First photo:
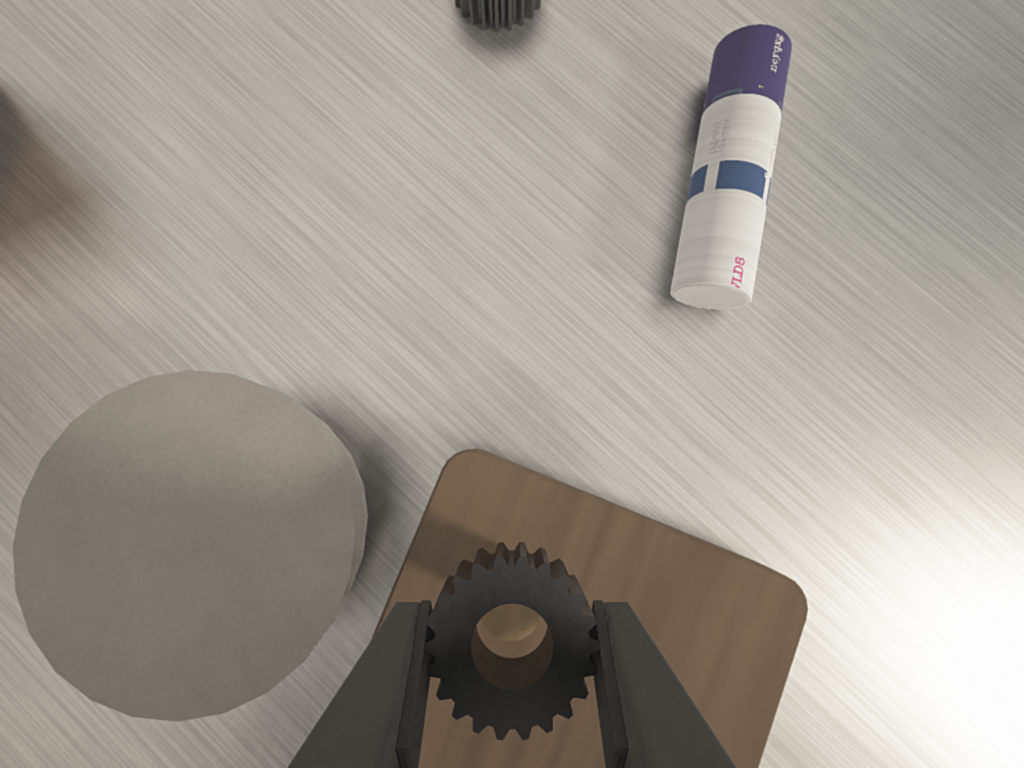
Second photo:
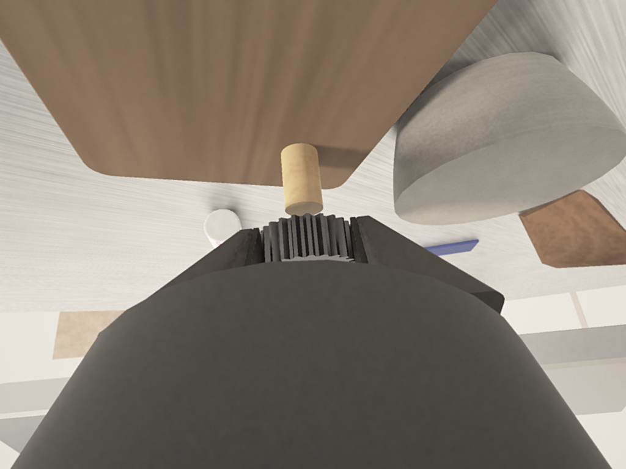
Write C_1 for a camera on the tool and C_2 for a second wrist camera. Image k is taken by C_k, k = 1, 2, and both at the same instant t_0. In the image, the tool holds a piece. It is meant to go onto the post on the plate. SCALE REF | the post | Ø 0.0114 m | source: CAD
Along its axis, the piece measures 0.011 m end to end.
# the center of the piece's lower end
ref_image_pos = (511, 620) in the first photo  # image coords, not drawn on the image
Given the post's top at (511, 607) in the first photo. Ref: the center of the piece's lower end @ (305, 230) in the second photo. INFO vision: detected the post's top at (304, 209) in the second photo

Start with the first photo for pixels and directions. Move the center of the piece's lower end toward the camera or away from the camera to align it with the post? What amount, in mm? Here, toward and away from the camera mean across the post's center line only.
0.0 mm

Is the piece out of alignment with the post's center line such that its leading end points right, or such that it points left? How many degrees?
0 deg
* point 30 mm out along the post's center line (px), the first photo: (510, 689)
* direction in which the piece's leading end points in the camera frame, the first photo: [0.00, 0.11, 0.99]
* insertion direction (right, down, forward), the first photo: [0.00, 0.11, 0.99]
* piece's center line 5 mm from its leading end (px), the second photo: (307, 246)
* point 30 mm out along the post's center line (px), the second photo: (313, 314)
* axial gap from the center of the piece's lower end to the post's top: 6.4 mm
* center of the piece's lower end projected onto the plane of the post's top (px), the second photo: (303, 209)
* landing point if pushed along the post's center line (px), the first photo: (511, 607)
